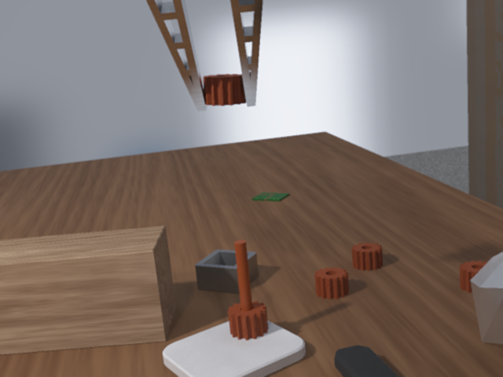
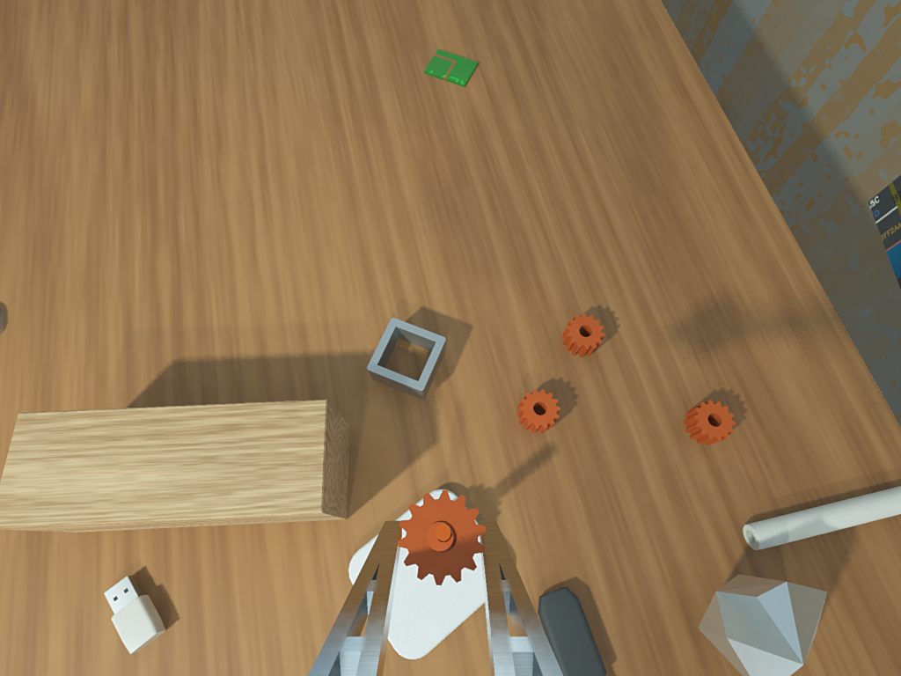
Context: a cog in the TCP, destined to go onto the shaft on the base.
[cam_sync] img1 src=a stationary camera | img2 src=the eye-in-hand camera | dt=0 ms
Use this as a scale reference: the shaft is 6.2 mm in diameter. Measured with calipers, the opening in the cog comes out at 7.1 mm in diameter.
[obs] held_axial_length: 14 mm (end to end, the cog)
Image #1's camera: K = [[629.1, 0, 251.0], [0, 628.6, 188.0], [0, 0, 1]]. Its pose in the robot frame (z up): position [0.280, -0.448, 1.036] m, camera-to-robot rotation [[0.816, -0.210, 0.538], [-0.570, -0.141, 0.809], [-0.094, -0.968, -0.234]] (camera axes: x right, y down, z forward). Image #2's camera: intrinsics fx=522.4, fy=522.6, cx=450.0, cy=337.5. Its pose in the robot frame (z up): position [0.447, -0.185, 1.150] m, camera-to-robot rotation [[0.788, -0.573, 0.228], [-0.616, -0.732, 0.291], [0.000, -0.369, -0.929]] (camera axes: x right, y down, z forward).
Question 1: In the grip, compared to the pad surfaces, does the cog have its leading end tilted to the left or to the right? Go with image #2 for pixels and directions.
Left
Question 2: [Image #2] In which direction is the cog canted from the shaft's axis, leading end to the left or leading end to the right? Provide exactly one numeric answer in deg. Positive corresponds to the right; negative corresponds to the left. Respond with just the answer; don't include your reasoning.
-3
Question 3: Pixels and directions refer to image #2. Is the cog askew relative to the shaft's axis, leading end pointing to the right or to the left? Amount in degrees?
3° left
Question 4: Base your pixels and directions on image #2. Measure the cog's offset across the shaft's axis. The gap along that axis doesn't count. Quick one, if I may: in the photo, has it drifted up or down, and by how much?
Down, 3 mm
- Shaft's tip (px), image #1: (240,241)
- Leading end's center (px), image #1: (225,103)
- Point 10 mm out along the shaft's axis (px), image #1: (238,223)
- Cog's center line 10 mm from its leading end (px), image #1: (224,82)
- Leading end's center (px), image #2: (439,536)
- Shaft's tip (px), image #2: (442,532)
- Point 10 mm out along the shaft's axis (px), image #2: (442,531)
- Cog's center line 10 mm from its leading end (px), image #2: (441,536)
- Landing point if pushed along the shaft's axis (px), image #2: (443,539)
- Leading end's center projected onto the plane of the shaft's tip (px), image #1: (240,243)
